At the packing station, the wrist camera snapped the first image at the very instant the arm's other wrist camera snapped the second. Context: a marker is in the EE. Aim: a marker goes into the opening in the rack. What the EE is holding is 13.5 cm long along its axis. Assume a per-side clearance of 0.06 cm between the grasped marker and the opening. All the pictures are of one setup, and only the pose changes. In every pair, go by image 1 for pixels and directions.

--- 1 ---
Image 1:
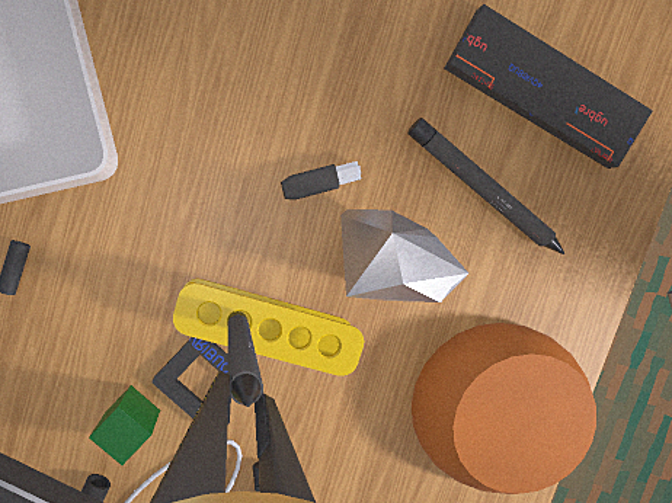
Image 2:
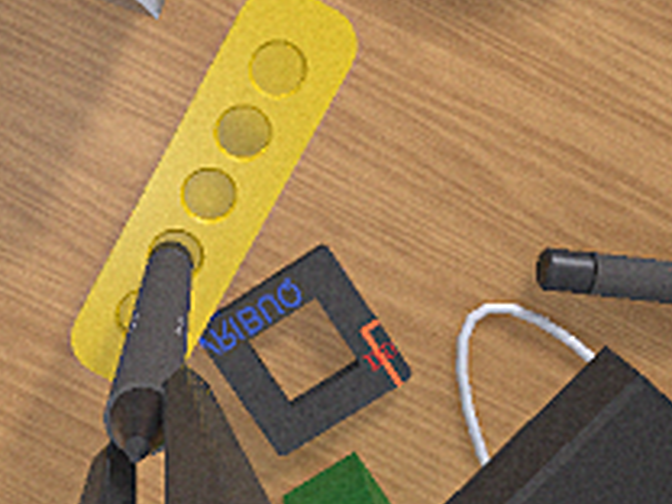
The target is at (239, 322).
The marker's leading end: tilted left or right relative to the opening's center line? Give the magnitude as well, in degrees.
0.0°
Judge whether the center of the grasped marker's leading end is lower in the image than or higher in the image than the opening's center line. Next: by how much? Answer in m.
0.0011 m higher

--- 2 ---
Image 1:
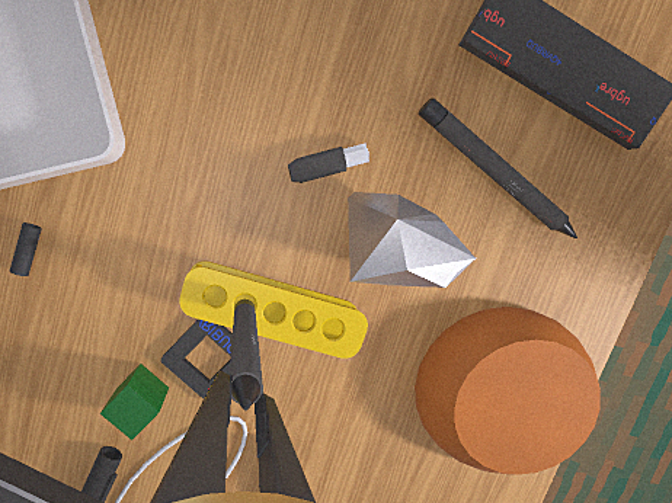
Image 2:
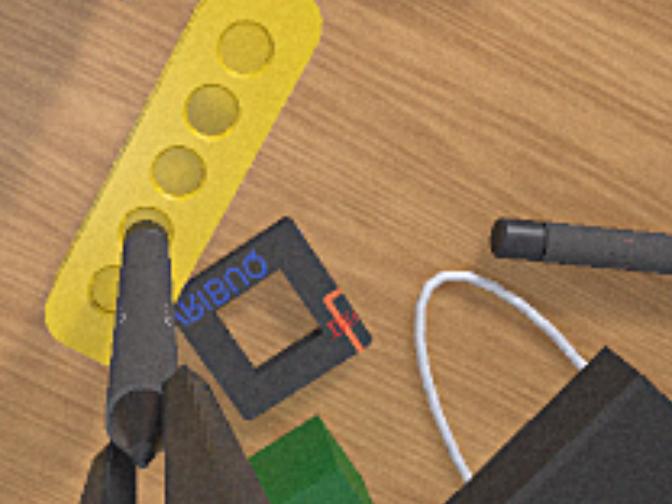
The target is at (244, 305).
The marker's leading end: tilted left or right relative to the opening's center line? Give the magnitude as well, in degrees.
0.0°
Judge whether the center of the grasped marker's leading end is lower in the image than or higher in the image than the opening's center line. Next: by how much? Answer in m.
0.0000 m

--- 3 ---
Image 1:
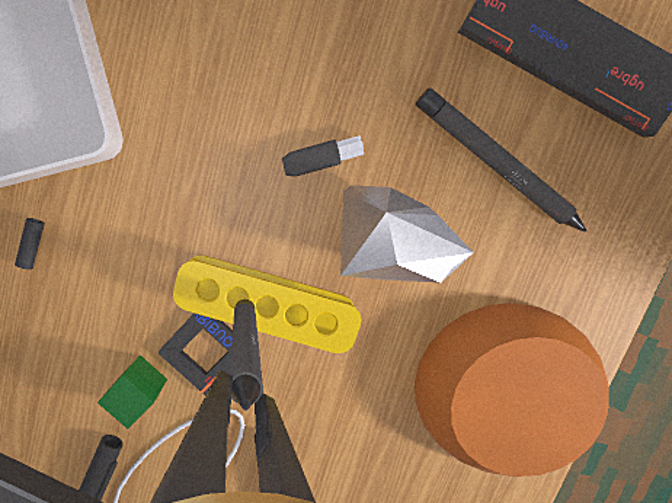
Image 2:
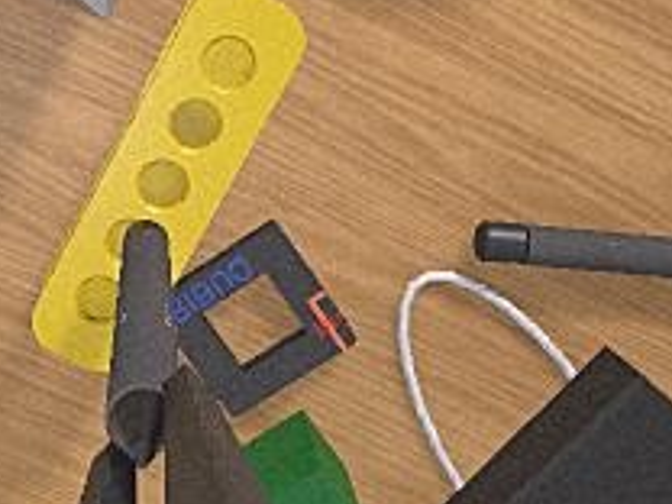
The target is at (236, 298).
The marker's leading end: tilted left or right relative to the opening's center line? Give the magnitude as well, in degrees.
4.2° left
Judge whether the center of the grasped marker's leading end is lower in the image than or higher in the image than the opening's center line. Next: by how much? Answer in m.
0.0033 m lower

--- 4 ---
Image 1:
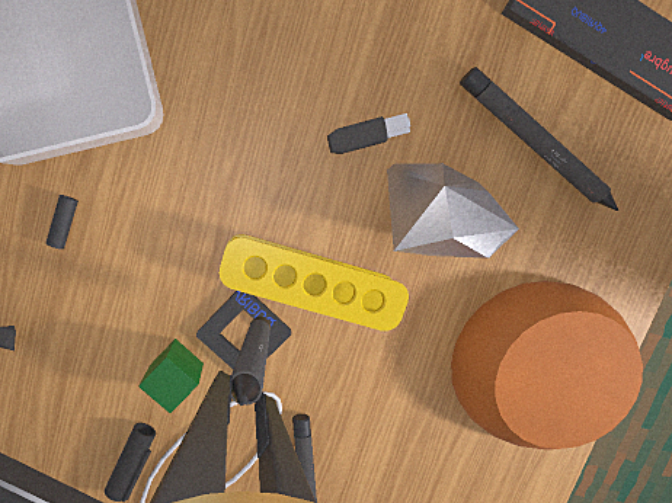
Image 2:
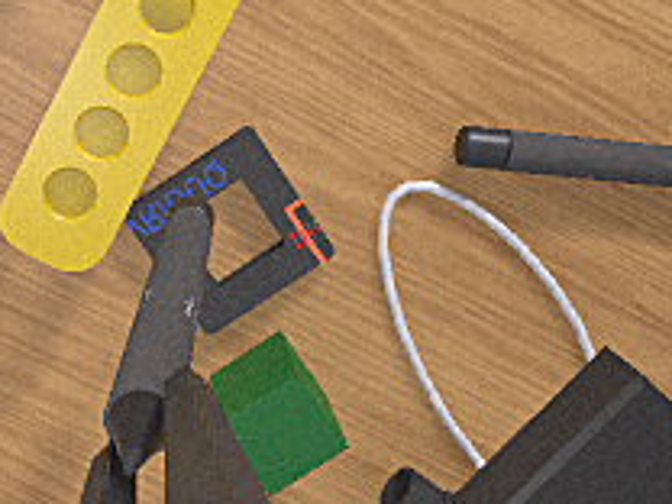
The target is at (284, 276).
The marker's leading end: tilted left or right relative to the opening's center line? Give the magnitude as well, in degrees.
4.7° right
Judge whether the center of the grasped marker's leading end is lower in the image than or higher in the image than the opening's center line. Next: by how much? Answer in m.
0.0290 m lower
